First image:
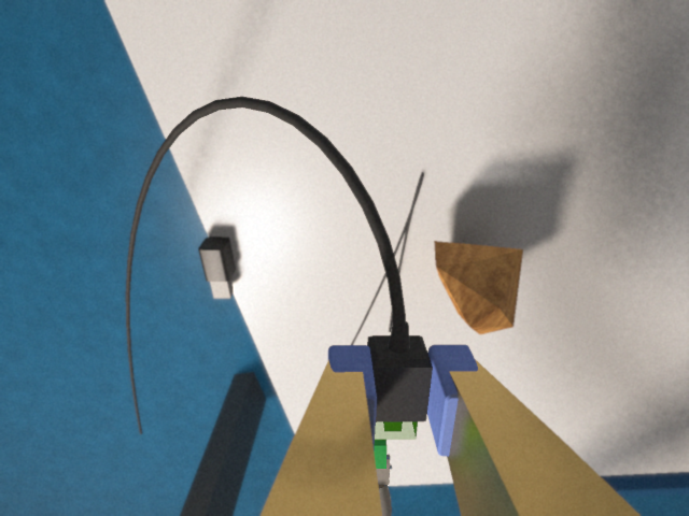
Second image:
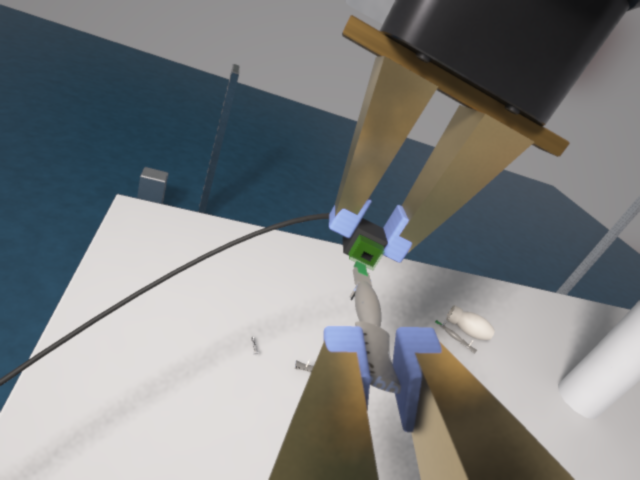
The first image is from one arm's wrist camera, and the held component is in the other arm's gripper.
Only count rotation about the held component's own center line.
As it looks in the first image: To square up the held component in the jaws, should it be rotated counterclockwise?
no

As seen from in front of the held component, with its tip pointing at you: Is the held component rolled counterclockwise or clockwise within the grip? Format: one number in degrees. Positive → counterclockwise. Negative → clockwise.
25

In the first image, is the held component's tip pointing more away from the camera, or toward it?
toward

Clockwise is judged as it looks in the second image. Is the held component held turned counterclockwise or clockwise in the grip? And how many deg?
clockwise, 25°

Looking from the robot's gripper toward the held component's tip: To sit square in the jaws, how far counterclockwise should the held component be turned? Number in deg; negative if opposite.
25
